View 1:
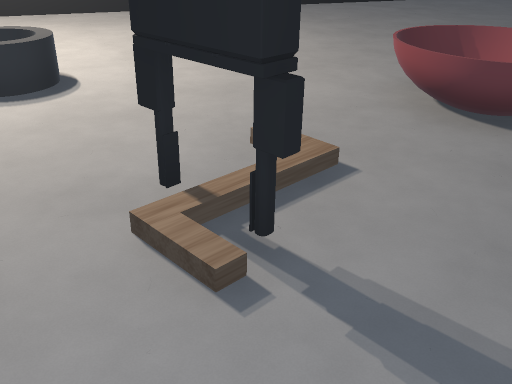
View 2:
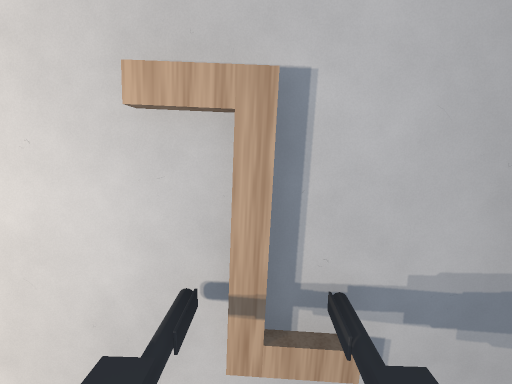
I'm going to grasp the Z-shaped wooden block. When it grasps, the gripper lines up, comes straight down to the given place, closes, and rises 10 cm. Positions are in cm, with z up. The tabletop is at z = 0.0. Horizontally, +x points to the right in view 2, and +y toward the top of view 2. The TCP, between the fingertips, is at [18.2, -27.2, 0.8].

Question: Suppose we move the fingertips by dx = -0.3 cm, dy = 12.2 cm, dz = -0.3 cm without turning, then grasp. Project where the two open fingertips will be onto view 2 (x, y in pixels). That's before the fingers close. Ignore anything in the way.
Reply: [182, 47] and [330, 47]

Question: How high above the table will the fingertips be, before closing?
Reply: 0.5 cm

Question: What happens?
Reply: The fingers miss it, and close on air.

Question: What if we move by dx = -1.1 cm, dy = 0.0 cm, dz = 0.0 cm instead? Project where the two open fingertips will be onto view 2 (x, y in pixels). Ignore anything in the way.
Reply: [177, 297] and [306, 301]
